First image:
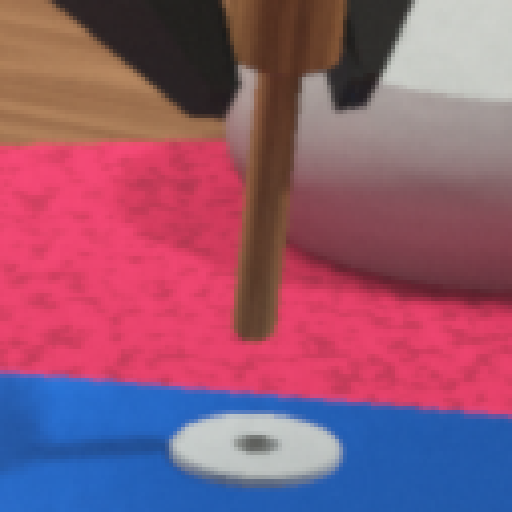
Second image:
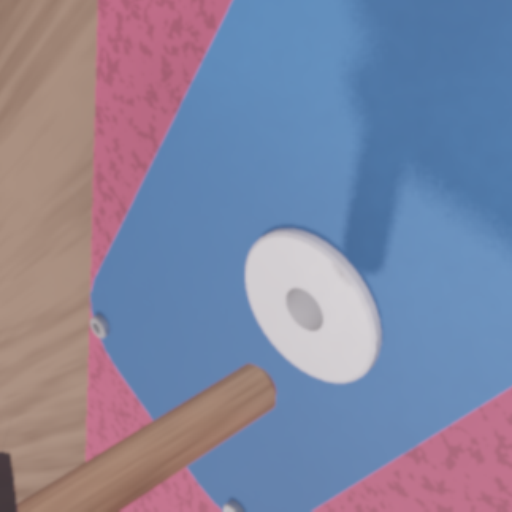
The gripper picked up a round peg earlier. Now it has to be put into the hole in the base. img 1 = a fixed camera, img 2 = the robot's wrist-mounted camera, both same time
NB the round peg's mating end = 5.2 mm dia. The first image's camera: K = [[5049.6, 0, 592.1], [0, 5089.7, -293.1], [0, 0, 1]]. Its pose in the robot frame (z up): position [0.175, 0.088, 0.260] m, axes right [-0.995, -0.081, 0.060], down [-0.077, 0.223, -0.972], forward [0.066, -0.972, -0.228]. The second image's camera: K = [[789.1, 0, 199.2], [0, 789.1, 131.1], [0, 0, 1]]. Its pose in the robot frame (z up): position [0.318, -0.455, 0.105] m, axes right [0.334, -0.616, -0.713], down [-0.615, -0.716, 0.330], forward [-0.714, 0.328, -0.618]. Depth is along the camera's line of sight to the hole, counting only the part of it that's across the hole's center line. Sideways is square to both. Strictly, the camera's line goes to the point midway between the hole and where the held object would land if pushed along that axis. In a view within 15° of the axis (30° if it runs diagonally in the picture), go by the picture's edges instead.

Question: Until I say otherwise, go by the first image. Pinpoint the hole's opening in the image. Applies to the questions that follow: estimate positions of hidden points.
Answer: (256,444)

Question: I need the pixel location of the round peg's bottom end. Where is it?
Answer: (253,336)

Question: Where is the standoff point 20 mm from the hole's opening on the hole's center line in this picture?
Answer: (264,275)

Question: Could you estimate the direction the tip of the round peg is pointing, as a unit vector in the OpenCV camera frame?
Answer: [-0.11, 0.94, 0.32]

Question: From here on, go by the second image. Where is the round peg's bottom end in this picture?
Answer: (265,382)

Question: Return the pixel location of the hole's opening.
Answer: (304,309)

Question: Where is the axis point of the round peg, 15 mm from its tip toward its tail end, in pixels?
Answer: (147,457)

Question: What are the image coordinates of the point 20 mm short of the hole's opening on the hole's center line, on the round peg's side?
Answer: (178,402)

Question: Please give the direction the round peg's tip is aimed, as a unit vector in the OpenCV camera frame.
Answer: [0.79, -0.30, 0.54]

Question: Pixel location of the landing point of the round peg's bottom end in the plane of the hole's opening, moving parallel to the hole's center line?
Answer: (331,329)

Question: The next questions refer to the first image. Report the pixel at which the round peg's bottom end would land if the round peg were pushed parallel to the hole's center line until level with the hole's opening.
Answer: (248,430)

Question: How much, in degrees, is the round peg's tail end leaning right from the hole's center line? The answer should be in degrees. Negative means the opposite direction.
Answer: 2.9

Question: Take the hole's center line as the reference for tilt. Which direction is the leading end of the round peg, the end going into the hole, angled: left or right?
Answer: left

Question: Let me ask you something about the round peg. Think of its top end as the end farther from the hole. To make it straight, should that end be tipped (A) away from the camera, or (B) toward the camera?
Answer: A

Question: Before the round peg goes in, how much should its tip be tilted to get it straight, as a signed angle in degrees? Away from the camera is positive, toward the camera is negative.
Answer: -5.7°

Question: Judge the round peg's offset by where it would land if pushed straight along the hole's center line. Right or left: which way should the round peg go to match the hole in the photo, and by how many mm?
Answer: Right, 1.0 mm

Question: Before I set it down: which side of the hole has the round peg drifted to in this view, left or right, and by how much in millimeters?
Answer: Left, 1.0 millimeters

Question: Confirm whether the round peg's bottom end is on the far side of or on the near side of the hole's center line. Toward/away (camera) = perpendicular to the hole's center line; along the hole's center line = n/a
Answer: far side

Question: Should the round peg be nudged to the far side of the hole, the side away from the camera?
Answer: No
